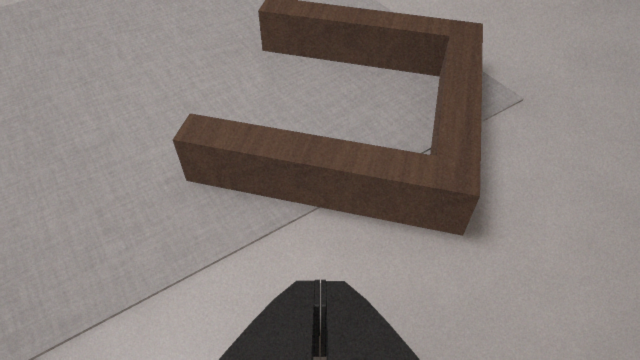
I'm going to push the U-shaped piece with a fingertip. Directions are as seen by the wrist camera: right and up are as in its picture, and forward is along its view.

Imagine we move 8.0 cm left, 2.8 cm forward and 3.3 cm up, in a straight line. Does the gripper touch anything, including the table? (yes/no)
no
